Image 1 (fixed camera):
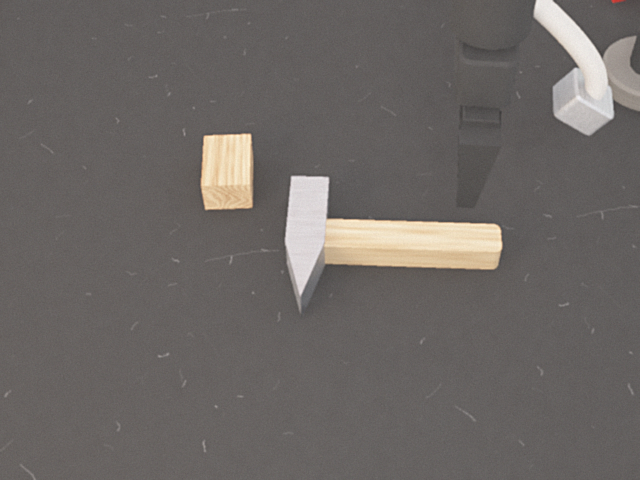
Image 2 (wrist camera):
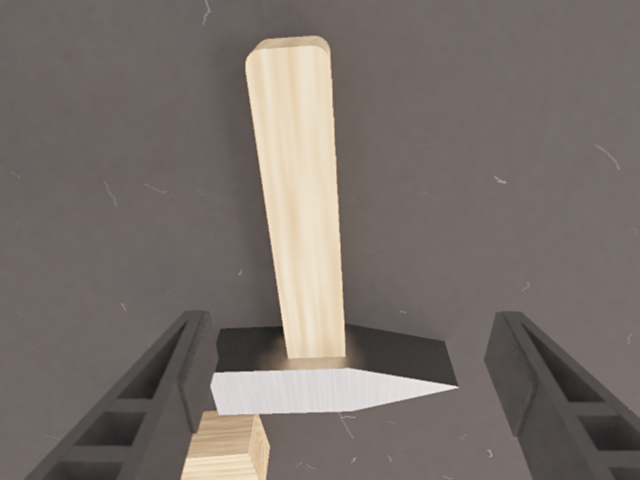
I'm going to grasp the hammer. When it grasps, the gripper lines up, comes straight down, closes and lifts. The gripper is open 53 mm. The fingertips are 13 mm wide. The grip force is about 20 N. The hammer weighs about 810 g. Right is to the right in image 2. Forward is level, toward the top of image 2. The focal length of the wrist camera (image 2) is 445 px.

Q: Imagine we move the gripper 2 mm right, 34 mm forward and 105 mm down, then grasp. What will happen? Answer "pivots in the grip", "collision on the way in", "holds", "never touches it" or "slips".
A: collision on the way in
